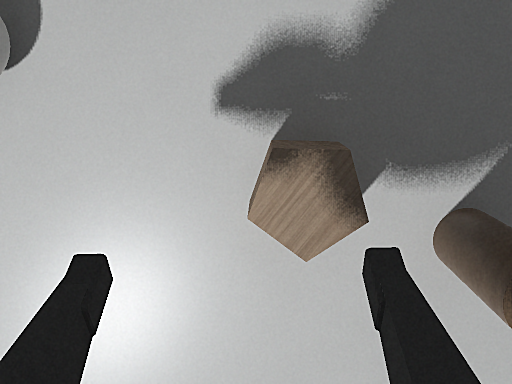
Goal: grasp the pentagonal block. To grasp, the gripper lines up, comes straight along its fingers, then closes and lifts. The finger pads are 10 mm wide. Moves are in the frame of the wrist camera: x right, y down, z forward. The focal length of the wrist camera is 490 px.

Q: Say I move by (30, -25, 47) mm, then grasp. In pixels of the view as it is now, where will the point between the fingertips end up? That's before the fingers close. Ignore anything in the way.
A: (313, 185)

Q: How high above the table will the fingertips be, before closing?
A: 42 mm

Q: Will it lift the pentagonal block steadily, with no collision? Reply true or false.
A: false

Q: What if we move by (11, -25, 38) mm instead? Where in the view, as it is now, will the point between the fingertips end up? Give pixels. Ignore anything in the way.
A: (269, 184)

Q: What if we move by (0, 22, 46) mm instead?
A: (240, 301)

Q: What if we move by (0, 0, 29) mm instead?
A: (240, 252)

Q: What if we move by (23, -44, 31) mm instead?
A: (301, 134)

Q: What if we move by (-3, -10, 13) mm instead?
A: (227, 227)

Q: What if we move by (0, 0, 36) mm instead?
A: (239, 250)

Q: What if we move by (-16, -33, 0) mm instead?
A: (184, 157)

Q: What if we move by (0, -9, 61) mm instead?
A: (241, 223)
